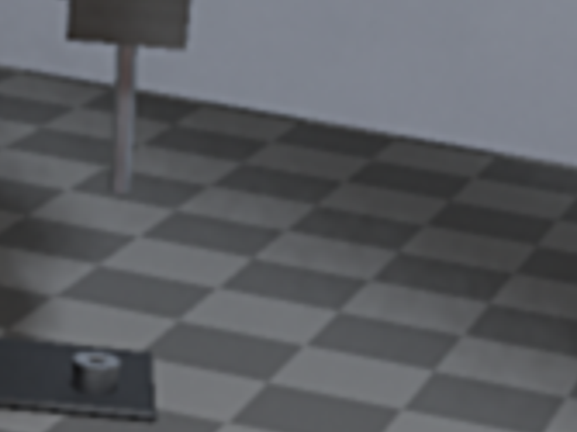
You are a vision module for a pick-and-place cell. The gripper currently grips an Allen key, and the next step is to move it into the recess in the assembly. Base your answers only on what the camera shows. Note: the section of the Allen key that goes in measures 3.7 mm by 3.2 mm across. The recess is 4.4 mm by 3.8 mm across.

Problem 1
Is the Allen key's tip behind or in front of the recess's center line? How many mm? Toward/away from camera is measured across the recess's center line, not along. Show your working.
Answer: Bottom at (119, 191), recess at (96, 359)
Gap along the axis ≈ 33.9 mm
Pushed straight in, it lands at (100, 372)
Its miss has a component of 12.7 px toward the viewer
Scale that way ≈ 1.75 px/mm
Offset = 12.7 / 1.75 = 7.3 mm
So: In front, 7.3 mm
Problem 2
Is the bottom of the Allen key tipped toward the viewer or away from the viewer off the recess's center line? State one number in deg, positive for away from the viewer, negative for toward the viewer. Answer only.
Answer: 0
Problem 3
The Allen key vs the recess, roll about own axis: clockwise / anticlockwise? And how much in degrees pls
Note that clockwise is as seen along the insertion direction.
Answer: Can't tell exactly from this view: somewhere between 17° clockwise and 60° anticlockwise. A closer look or another angle would help.
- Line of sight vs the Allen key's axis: 75°
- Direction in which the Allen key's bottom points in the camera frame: [-0.06, 0.97, 0.22]
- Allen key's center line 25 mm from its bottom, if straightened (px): (133, 54)
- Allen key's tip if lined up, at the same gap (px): (115, 180)
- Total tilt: 3°
